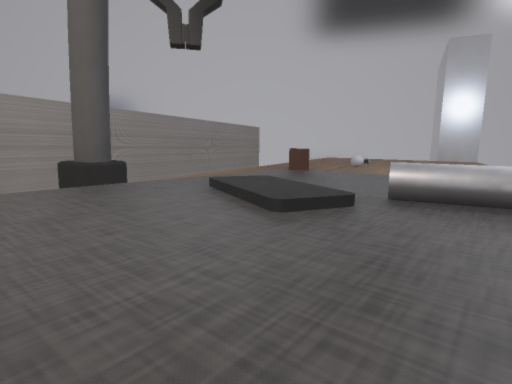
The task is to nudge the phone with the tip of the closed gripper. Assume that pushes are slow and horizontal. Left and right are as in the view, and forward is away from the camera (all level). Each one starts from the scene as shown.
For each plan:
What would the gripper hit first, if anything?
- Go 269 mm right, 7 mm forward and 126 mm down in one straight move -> The solid steel rod
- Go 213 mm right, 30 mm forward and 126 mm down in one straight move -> The solid steel rod
